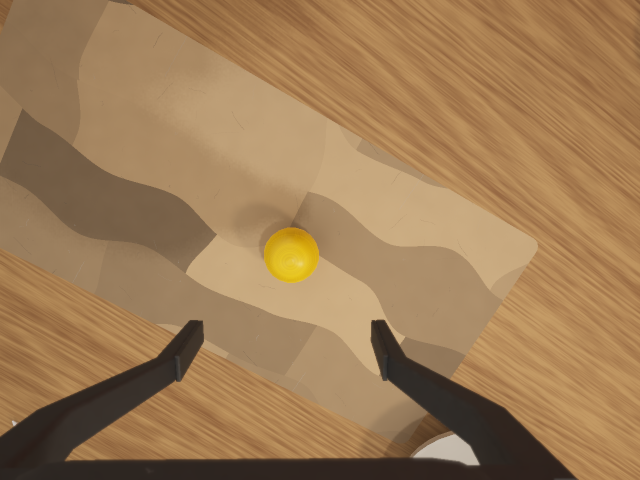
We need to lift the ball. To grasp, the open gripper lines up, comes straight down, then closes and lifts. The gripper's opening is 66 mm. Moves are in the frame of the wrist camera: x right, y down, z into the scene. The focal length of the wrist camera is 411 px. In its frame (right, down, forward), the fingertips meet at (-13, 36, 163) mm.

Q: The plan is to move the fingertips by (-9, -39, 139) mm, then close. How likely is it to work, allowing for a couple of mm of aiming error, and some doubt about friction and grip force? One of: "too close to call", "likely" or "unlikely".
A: unlikely

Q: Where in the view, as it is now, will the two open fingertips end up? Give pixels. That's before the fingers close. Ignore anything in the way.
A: (244, 236) and (334, 236)

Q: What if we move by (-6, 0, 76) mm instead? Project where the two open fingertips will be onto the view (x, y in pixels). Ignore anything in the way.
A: (231, 301) and (345, 301)

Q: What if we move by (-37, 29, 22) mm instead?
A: (133, 385) and (281, 384)

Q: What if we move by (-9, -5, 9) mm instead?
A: (187, 313) and (346, 313)

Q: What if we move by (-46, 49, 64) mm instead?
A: (152, 394) and (272, 393)

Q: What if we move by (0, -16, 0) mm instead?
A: (203, 291) and (370, 290)

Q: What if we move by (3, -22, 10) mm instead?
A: (216, 272) and (374, 272)

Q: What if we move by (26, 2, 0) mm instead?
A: (269, 336) and (436, 335)

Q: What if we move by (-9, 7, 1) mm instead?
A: (180, 347) and (346, 346)
